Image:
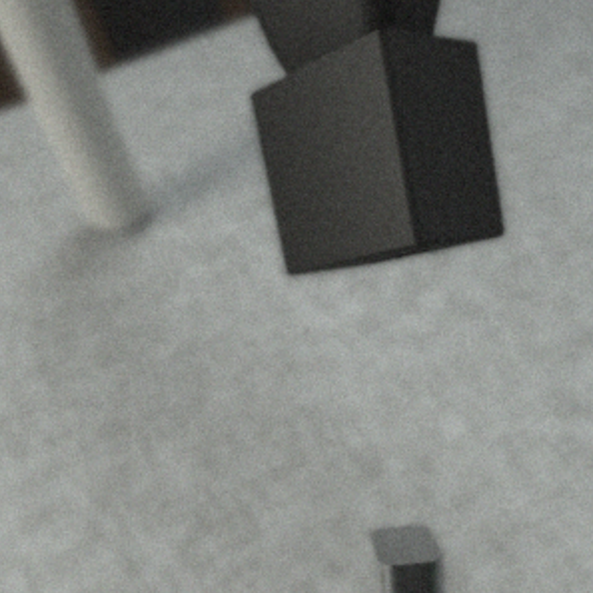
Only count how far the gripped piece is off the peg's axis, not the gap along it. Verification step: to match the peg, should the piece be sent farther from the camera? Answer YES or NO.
NO
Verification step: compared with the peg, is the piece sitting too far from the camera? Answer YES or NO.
YES
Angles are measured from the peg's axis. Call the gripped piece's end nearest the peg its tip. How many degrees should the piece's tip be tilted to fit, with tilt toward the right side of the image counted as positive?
-7°
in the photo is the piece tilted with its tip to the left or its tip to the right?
right
